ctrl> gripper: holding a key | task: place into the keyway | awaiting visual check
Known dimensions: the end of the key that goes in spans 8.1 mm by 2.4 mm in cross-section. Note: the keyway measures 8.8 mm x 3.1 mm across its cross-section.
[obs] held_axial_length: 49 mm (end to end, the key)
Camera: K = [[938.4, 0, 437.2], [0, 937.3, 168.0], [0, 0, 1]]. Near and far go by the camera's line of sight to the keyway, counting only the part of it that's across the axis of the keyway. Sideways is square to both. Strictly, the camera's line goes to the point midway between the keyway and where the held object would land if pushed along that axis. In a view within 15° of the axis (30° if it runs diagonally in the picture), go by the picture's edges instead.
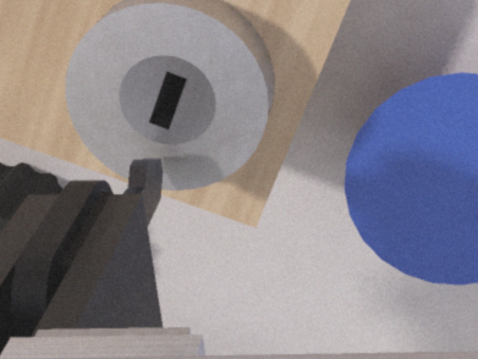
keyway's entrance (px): (167, 100)
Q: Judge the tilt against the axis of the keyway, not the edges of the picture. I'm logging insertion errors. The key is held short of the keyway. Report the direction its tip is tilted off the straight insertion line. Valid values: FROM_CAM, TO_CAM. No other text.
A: TO_CAM
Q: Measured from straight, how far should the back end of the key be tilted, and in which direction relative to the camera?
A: 4°, toward the camera
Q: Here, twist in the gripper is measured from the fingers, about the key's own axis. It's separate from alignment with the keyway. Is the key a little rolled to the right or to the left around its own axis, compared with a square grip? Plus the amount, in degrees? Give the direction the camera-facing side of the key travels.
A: 0°
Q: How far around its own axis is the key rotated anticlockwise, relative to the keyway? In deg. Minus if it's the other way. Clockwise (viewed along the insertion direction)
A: +24
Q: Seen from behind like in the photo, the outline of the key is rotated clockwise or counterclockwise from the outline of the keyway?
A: counterclockwise
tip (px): (153, 165)
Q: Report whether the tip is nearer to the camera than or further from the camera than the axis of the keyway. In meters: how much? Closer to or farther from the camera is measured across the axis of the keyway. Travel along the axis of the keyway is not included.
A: further, 0.0092 m
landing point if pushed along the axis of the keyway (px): (157, 158)
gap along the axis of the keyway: 0.0027 m
